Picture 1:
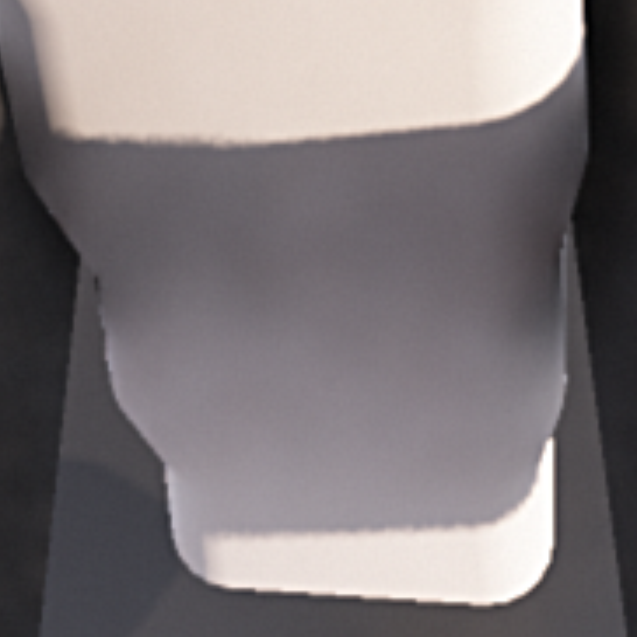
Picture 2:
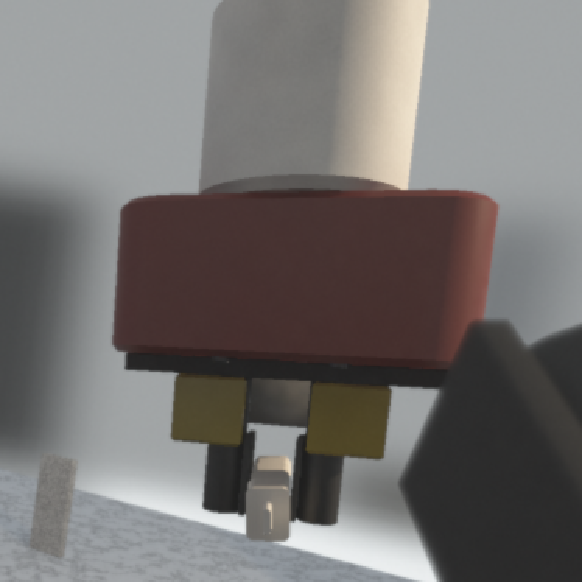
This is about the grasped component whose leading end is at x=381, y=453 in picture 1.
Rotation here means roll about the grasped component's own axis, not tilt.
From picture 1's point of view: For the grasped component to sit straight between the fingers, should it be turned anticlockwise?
Yes
